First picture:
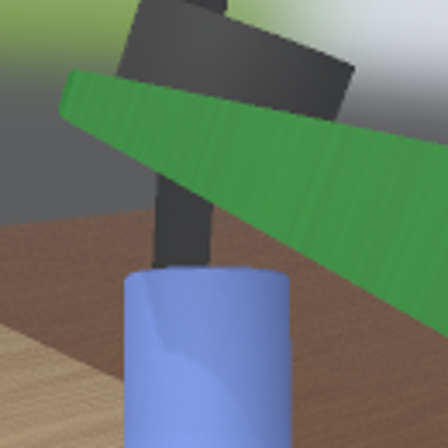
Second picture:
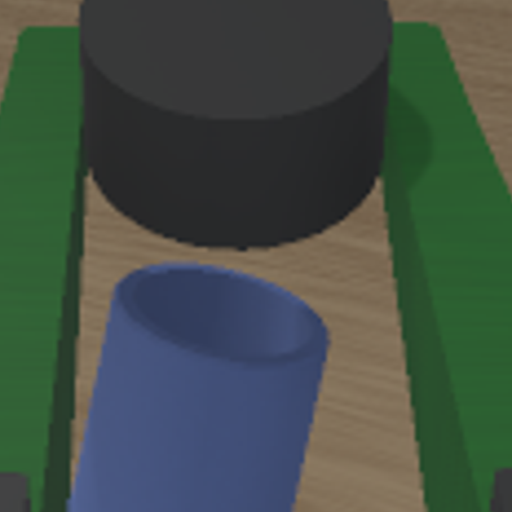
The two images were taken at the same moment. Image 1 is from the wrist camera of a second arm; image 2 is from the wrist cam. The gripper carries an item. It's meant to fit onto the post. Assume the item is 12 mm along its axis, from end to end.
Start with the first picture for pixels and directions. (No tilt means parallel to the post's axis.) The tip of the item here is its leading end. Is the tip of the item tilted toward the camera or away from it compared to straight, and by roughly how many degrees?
Away from the camera, 17°

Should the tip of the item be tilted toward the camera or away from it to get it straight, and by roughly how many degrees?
Toward the camera, 17°

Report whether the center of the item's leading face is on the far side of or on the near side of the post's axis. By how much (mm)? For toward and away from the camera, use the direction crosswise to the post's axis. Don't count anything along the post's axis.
near side, 1.9 mm

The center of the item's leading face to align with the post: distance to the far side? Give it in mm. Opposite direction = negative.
1.9

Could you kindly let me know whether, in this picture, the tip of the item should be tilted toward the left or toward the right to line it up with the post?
The tip should be tilted toward the right.

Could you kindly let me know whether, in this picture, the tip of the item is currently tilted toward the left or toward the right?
The tip is tilted toward the left.

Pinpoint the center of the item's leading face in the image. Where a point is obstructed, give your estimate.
(209, 143)

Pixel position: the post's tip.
(207, 276)

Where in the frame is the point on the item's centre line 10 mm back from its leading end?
(242, 48)

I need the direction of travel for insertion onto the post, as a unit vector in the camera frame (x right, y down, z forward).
[0.00, 1.00, -0.06]

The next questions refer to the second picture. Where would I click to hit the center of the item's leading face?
(233, 142)

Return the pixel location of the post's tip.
(222, 310)

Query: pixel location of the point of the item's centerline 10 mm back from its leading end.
(234, 37)

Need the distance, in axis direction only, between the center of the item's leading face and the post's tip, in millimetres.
13.4 mm

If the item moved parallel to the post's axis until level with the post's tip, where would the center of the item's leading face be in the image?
(198, 309)

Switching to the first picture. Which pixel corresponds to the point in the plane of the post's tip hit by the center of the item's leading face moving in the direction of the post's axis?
(209, 274)

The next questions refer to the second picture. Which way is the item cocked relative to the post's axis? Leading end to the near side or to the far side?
far side

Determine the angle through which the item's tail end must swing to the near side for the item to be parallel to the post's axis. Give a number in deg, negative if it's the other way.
-24
